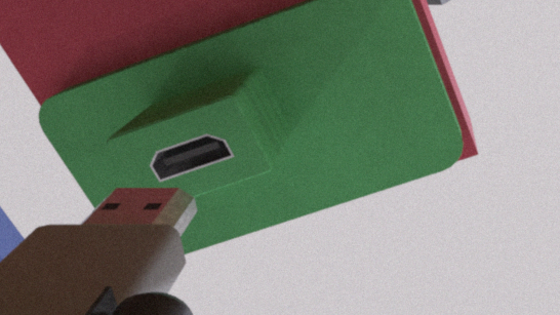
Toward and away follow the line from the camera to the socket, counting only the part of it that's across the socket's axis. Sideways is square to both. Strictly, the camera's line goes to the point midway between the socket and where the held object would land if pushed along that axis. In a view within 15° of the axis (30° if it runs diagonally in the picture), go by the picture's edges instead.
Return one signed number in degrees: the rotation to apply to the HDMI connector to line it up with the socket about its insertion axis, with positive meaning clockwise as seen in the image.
-19.9
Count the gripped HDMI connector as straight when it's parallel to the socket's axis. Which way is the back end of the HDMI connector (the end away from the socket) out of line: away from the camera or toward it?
Away from the camera
